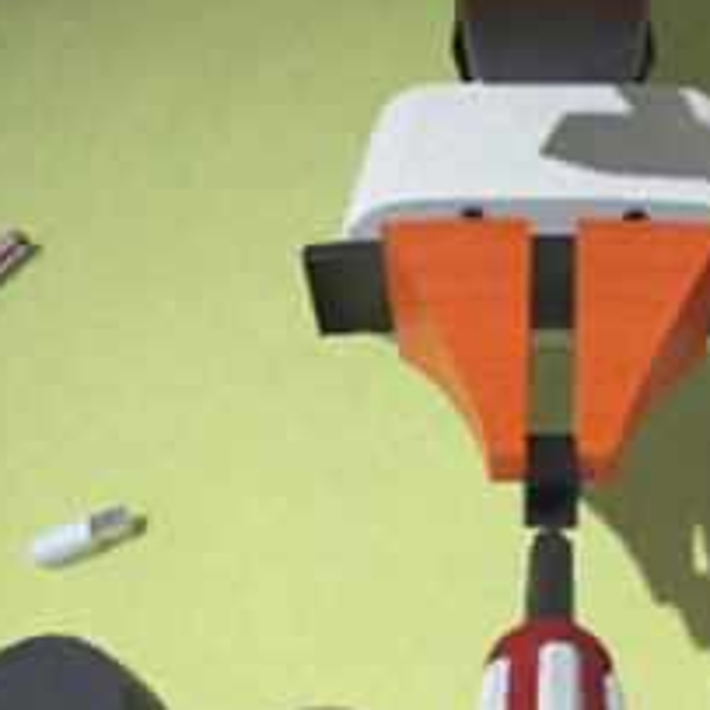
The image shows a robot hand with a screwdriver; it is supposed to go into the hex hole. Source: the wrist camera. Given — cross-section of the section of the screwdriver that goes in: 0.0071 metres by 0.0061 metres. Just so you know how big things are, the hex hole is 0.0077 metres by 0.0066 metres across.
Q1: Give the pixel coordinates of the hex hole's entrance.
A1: (551, 500)

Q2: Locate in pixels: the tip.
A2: (550, 545)

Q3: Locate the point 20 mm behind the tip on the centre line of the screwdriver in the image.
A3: (550, 603)

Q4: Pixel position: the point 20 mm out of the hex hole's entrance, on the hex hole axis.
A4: (551, 543)

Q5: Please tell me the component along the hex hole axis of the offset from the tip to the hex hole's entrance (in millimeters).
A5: 12

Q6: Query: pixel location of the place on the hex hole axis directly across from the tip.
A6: (551, 525)

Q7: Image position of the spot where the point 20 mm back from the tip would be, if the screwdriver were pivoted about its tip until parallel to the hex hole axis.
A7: (550, 598)

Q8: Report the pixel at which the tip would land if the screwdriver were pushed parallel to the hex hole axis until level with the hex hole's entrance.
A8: (550, 519)

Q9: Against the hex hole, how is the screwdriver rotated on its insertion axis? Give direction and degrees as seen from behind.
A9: Clockwise 17°

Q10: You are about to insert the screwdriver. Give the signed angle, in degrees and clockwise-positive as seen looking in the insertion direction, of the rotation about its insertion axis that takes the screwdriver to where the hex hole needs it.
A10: -17°

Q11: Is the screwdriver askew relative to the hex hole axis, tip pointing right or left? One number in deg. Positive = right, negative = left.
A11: 0

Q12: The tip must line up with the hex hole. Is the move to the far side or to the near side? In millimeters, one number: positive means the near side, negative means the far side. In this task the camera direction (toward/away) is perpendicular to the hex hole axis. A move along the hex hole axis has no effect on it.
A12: 3

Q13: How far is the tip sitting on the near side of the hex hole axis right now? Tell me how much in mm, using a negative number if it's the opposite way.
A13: -3

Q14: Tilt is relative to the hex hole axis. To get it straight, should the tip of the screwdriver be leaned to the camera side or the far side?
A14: Lean it 2° to the far side.

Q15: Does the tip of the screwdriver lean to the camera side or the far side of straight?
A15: It leans to the camera side, by 2°.
